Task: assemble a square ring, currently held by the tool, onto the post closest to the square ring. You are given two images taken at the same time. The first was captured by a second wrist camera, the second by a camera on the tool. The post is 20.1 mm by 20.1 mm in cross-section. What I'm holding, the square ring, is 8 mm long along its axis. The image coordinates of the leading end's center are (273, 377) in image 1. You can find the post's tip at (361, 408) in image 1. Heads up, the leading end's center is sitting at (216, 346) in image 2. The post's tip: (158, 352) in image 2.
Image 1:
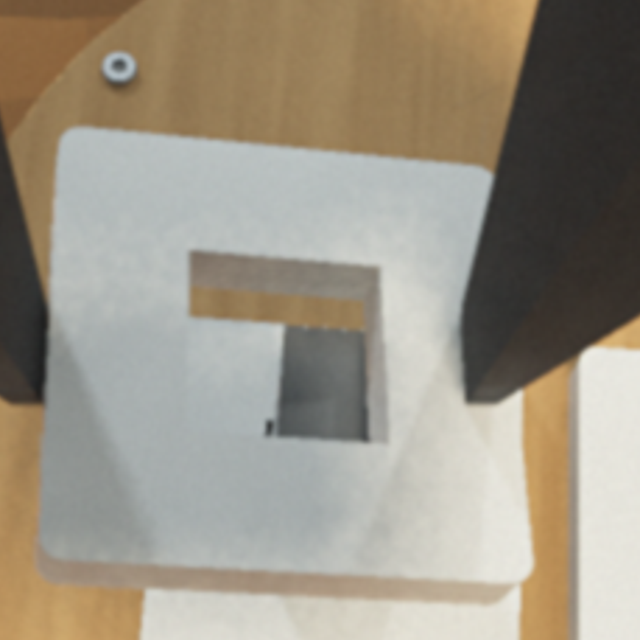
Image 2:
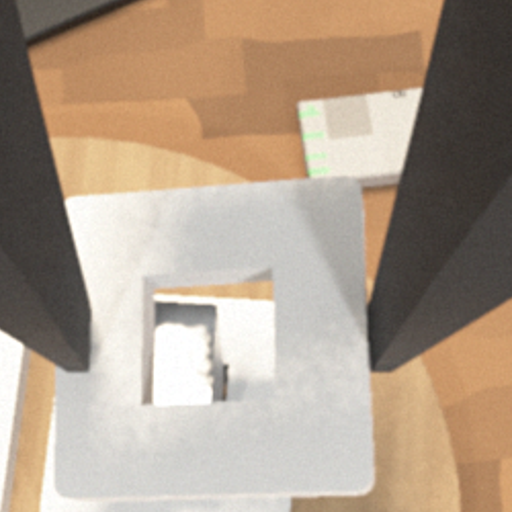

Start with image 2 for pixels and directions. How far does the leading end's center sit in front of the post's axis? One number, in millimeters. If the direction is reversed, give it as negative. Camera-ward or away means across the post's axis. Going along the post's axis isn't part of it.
3.3
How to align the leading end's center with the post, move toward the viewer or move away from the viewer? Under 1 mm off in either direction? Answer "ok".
away
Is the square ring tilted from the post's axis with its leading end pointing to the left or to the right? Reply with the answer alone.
right
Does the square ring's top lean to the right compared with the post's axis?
no
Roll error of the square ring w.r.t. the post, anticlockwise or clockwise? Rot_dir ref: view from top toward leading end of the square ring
anticlockwise
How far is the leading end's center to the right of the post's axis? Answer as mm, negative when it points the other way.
10.4
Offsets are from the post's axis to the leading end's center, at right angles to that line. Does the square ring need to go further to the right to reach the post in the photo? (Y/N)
N
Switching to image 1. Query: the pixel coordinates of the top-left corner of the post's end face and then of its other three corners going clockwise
(283, 324), (447, 337), (442, 495), (272, 482)
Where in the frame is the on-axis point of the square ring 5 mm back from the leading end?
(281, 358)
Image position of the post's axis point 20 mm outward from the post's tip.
(377, 347)
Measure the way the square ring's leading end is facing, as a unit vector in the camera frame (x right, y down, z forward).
[-0.18, 0.43, 0.89]
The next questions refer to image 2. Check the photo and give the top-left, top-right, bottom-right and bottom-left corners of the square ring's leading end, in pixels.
(75, 214), (363, 192), (375, 494), (69, 502)
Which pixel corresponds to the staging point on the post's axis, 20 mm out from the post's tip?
(147, 313)
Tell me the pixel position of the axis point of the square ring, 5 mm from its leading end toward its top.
(211, 340)
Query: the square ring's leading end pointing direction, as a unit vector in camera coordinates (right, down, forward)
[0.18, 0.20, 0.96]
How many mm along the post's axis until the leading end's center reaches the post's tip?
6.8 mm
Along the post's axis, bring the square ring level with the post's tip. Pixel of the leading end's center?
(218, 358)
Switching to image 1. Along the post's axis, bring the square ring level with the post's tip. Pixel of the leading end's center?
(271, 397)
